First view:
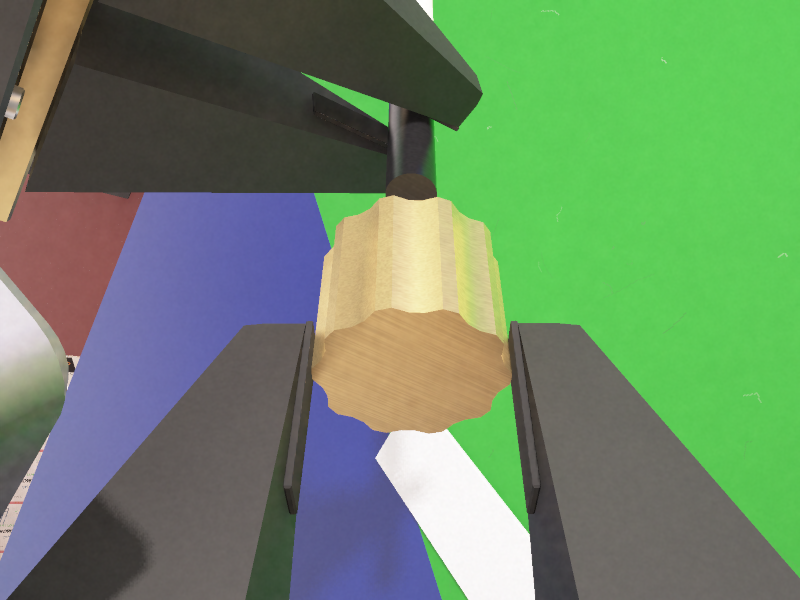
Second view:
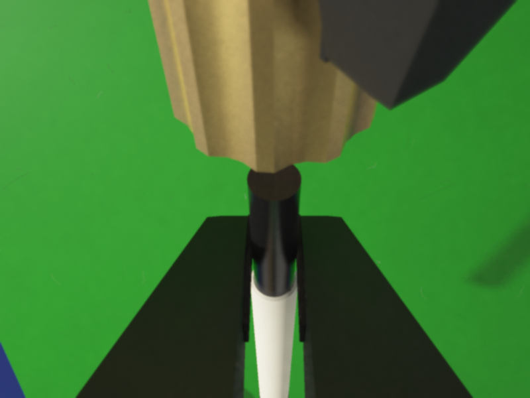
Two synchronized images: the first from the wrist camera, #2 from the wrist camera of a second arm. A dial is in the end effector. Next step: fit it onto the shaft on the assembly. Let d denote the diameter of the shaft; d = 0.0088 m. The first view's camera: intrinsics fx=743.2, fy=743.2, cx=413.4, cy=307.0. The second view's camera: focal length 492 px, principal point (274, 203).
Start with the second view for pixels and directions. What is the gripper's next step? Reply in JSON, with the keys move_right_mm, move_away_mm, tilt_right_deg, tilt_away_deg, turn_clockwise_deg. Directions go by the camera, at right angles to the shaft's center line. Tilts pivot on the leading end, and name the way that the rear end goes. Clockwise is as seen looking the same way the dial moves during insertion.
{"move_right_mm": 0.0, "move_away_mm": 0.0, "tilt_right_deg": 0, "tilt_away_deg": 0, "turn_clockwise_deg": 0}
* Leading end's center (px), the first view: (411, 264)
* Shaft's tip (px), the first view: (411, 194)
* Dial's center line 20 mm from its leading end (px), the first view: (412, 363)
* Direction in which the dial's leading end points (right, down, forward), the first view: [-0.01, -0.71, 0.70]
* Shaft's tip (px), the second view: (274, 178)
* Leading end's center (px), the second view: (274, 94)
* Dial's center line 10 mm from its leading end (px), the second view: (274, 27)
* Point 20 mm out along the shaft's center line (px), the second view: (274, 79)
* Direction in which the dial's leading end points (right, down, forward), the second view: [0.00, 0.59, 0.81]
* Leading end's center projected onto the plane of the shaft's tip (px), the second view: (274, 178)
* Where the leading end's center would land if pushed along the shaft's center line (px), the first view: (411, 194)
